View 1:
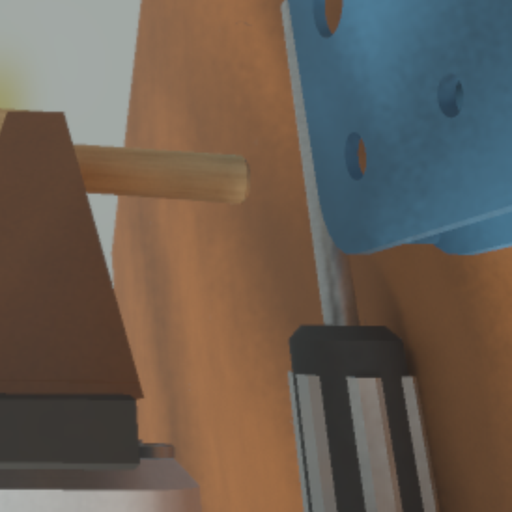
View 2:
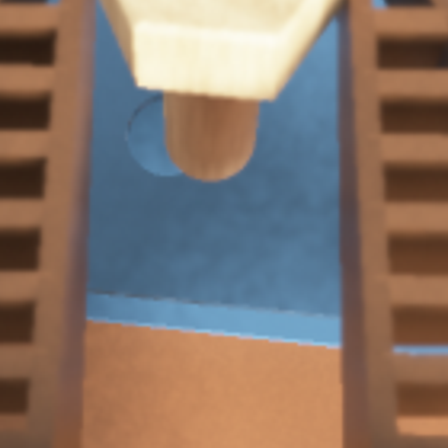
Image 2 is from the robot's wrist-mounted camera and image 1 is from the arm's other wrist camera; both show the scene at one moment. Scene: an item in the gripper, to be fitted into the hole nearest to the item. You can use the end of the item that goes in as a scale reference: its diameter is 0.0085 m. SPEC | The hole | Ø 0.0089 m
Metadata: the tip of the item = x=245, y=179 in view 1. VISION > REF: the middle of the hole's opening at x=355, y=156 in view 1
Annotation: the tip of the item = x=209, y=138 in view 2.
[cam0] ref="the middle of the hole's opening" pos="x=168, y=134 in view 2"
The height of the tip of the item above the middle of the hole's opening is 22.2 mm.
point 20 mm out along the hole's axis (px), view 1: x=246, y=156
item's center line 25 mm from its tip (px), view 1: x=102, y=169
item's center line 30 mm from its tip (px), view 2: x=215, y=15
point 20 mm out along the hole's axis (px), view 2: x=163, y=81
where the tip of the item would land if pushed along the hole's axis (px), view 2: x=209, y=192
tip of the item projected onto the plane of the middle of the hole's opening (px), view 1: x=372, y=180
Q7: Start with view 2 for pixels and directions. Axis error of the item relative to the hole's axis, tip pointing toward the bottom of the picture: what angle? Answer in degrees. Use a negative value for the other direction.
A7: 4
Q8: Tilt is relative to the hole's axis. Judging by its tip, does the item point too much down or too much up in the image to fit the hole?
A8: down
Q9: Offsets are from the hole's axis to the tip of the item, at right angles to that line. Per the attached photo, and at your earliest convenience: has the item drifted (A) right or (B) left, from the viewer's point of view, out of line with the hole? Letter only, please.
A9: A
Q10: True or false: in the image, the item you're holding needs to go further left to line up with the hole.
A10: True
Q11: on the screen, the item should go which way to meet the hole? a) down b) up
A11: b
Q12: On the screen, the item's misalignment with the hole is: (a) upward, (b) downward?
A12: (b) downward
